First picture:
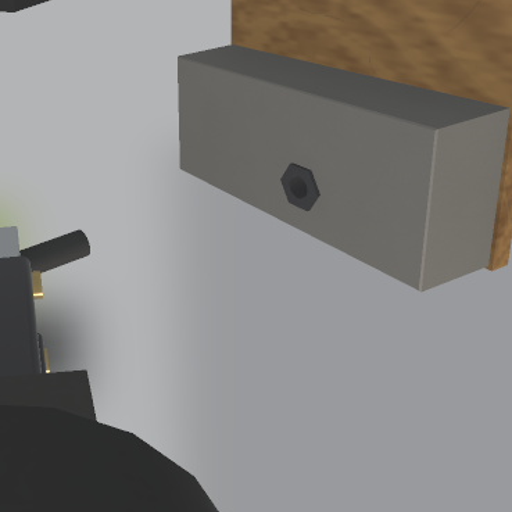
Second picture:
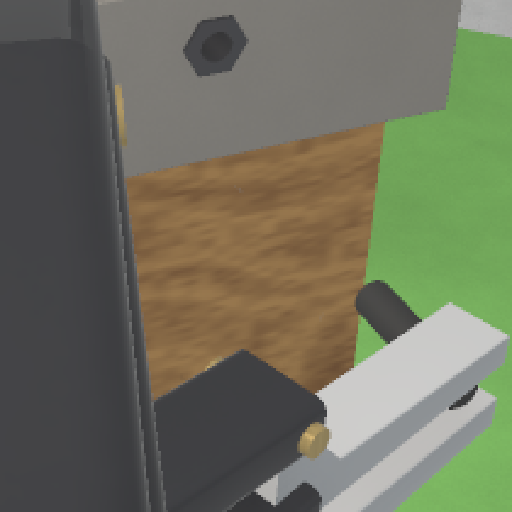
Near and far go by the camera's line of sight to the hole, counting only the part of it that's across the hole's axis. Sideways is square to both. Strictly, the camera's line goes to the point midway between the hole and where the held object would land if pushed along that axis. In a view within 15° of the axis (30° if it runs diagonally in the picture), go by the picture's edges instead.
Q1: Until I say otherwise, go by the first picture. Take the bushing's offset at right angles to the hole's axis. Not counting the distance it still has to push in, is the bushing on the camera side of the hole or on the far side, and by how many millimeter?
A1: On the camera side, 10.5 mm.
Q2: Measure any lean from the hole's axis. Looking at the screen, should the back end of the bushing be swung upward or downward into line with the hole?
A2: upward
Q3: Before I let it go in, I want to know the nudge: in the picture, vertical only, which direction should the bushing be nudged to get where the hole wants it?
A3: Down
